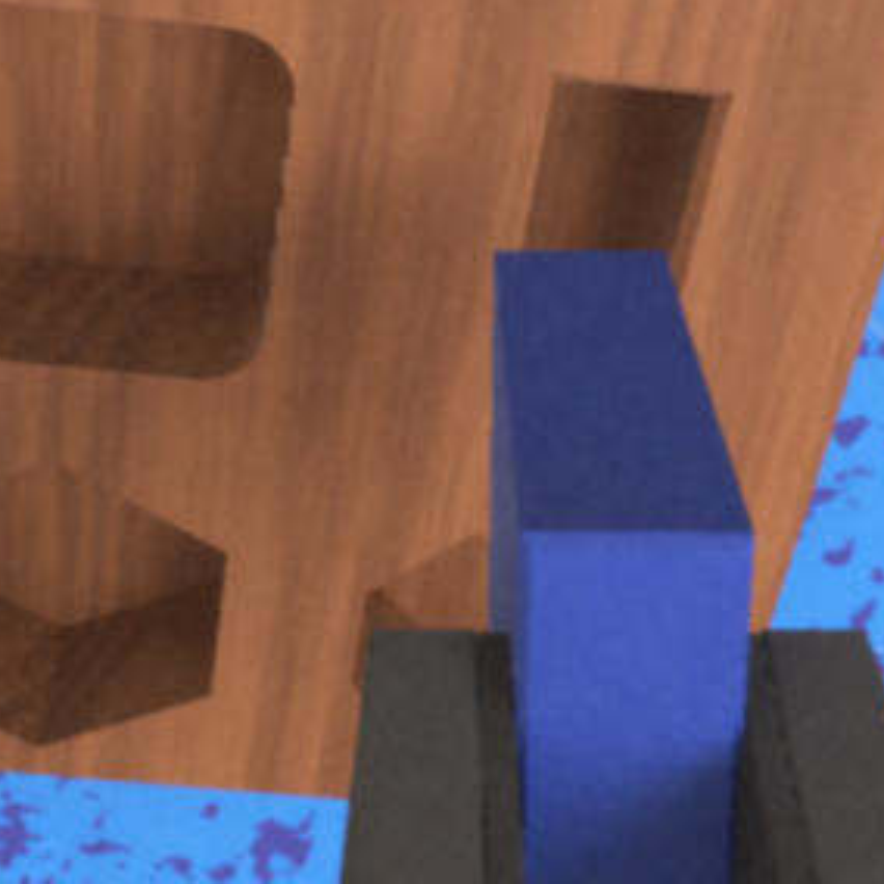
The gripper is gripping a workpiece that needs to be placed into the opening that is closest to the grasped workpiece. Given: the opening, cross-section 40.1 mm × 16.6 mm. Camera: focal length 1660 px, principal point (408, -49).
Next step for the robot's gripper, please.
Tilt the workpiece's rear end 11° away from the camera, pivoting on its leading end. Roll it 8° clockwise, as seen from its rear end. Shift the workpiece 5.6 mm right and 1.7 mm away from the camera. Then guide it straight in.

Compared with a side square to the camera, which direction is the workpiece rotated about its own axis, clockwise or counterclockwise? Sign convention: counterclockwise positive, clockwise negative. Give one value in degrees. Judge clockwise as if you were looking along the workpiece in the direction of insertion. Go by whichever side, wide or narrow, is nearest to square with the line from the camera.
-9
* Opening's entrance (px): (600, 253)
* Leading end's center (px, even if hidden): (572, 441)
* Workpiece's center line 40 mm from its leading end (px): (623, 761)
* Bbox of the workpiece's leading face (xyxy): [495, 253, 654, 617]
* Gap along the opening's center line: 29.0 mm
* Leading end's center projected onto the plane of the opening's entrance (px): (546, 248)
